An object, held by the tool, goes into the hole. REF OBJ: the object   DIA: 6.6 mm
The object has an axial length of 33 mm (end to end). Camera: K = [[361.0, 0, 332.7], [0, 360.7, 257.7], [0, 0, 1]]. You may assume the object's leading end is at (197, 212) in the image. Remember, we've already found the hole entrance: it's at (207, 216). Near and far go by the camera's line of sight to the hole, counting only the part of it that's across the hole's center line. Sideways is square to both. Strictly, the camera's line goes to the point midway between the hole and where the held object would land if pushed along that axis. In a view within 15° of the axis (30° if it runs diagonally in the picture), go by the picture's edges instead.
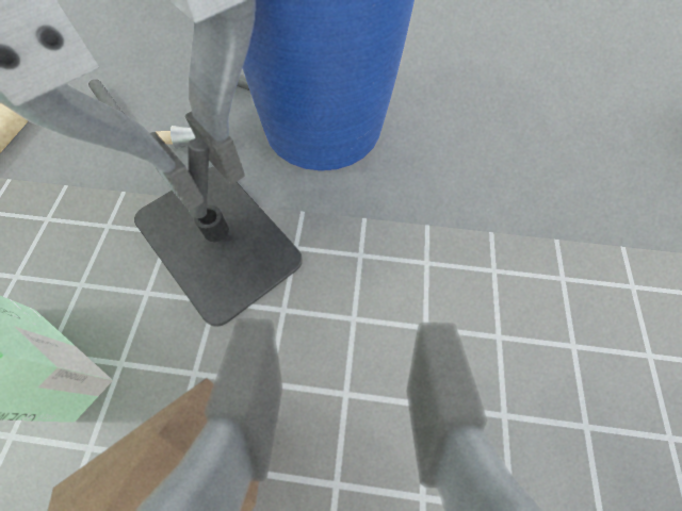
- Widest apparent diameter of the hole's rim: 19 px
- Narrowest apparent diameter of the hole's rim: 15 px
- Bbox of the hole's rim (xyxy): [198, 208, 216, 224]
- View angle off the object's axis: 43°
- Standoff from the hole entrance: 2.2 mm
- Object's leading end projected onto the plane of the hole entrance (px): (199, 215)

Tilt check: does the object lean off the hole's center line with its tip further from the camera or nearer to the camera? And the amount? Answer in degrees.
Nearer, 1°

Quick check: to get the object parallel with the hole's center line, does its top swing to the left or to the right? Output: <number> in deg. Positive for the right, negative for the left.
-21

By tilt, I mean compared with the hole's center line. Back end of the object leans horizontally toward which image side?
Right

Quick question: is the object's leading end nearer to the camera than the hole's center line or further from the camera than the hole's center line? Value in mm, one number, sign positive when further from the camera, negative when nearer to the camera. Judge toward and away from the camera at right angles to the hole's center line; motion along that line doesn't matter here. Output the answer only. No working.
+2.0

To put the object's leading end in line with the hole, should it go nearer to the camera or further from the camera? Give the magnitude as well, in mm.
Nearer, 2.0 mm
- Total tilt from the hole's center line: 21°
